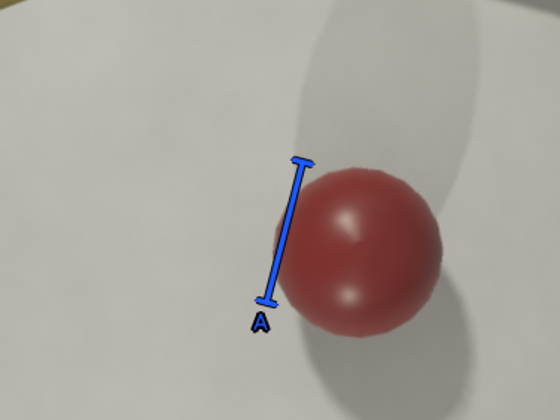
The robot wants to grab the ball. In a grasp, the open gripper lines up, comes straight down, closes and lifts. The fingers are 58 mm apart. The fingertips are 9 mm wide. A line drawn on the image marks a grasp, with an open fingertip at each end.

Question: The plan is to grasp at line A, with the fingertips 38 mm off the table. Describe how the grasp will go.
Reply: A finger catches its edge, and pushes it aside.
